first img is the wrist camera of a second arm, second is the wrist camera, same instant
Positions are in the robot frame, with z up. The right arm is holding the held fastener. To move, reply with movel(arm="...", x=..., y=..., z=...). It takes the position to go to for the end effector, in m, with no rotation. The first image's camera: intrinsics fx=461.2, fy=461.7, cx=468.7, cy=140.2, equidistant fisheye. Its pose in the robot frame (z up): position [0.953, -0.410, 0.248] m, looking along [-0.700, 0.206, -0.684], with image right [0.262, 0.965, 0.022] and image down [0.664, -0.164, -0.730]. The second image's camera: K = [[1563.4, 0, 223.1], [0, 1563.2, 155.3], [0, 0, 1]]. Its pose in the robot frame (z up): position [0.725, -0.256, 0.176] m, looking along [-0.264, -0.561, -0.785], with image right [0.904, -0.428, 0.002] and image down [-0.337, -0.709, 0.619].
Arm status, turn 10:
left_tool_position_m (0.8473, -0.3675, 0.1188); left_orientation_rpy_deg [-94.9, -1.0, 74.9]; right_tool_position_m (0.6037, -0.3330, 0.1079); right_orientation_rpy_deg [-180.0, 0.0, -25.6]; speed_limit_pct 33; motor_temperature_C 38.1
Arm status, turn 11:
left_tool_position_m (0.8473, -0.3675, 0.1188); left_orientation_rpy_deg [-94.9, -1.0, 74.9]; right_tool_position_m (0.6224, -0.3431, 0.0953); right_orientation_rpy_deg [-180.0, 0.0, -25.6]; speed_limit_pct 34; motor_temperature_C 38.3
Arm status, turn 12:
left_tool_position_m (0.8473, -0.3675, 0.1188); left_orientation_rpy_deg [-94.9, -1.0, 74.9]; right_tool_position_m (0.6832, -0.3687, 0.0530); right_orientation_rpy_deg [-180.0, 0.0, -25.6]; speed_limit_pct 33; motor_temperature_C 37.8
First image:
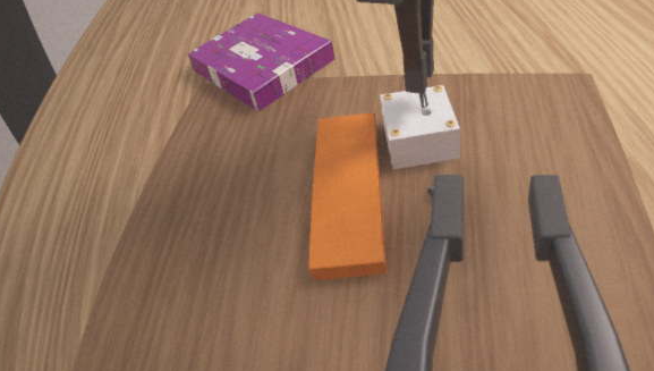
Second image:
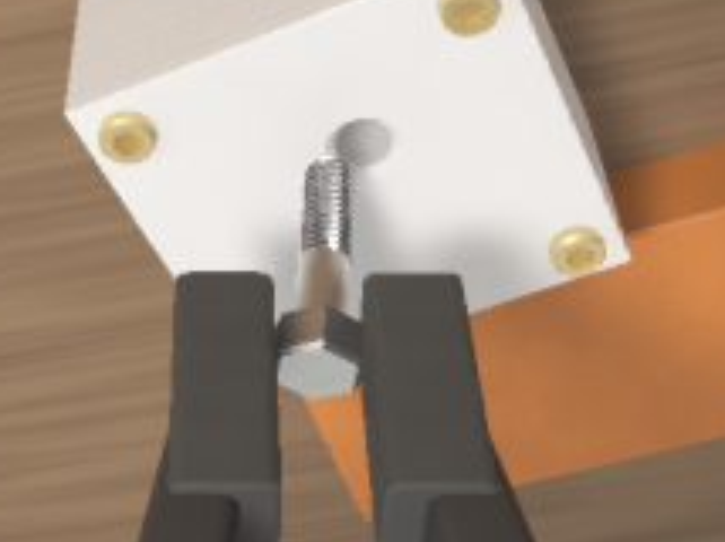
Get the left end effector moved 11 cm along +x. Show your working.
Now at (0.8473, -0.3675, 0.1188)
Move by (0.1100, 0.0000, 0.0000)
x: 0.8473 + 0.1100 = 0.9573
y: -0.3675 + 0.0000 = -0.3675
z: 0.1188 + 0.0000 = 0.1188
Answer: movel(arm="left", x=0.9573, y=-0.3675, z=0.1188)
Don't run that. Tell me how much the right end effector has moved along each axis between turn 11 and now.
(0.0608, -0.0256, -0.0423)
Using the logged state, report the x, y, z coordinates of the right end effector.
(0.6832, -0.3687, 0.0530)
